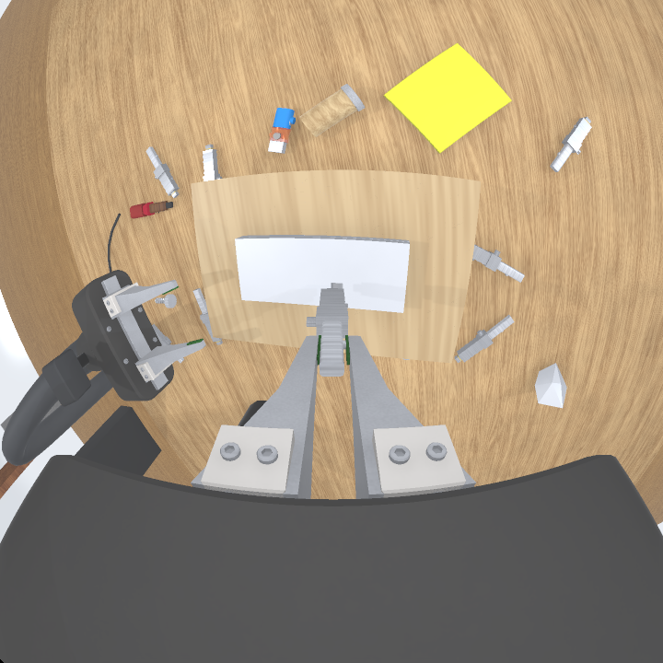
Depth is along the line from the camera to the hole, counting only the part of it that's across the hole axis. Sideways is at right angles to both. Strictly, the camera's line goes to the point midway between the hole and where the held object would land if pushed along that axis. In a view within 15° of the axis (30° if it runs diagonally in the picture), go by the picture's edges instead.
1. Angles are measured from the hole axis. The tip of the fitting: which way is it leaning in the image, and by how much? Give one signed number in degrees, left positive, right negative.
10.1°
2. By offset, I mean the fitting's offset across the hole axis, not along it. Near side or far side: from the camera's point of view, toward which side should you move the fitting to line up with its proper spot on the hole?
Far side
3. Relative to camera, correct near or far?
Far
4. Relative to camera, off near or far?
Near
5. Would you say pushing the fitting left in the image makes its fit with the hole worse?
Yes
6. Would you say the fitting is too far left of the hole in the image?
Yes
